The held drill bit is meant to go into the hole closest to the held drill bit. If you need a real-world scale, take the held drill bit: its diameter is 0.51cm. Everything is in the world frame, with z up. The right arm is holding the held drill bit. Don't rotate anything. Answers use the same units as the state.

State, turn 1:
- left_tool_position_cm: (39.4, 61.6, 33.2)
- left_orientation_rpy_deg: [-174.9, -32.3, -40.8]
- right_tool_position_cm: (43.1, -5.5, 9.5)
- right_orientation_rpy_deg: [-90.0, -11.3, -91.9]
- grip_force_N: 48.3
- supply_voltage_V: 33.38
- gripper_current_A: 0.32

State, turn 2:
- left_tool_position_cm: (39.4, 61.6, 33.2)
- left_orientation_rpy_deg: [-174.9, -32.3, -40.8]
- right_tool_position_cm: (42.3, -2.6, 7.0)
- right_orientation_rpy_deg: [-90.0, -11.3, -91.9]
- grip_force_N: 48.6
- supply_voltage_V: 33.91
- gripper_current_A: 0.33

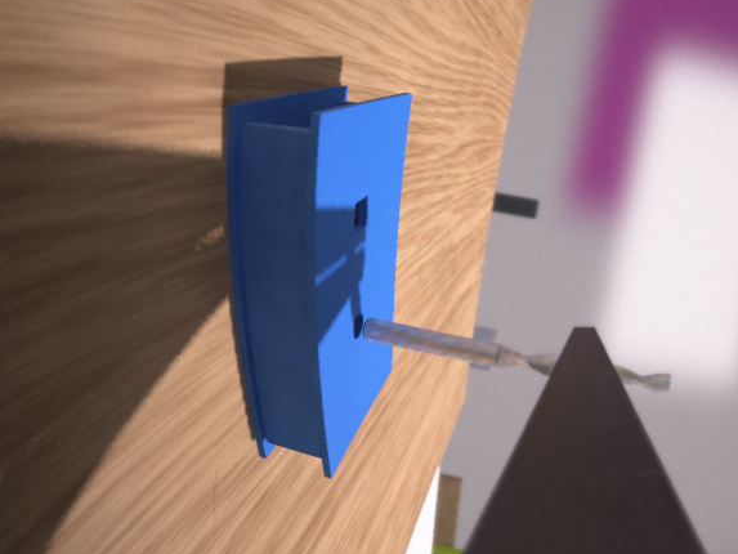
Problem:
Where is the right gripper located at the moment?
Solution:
(42.3, -2.6, 7.0)

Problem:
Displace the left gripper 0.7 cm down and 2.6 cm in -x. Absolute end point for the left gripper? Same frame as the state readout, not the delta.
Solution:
(36.8, 61.6, 32.5)

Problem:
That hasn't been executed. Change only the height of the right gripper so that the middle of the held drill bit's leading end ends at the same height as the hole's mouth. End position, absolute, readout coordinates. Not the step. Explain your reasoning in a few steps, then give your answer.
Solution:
Now at (42.3, -2.6, 7.0)
Move by (0.0, 0.0, -0.2)
x: 42.3 + 0.0 = 42.3
y: -2.6 + 0.0 = -2.6
z: 7.0 - 0.2 = 6.8
Answer: (42.3, -2.6, 6.8)
